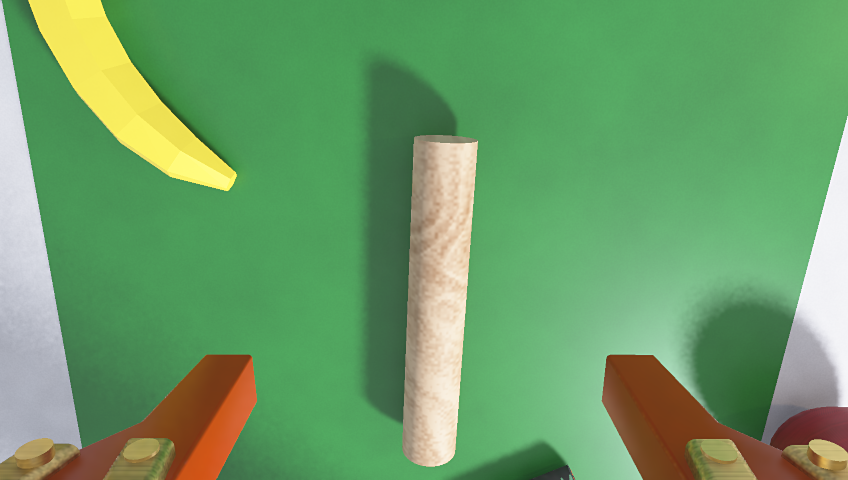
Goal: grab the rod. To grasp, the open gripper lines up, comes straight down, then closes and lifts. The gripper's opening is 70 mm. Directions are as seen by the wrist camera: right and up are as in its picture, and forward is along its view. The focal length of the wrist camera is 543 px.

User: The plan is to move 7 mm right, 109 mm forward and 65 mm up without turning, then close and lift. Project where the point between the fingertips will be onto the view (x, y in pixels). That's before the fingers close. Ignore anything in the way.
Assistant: (442, 146)

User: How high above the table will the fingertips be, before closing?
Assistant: 15 mm

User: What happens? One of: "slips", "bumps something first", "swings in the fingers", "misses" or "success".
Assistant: success
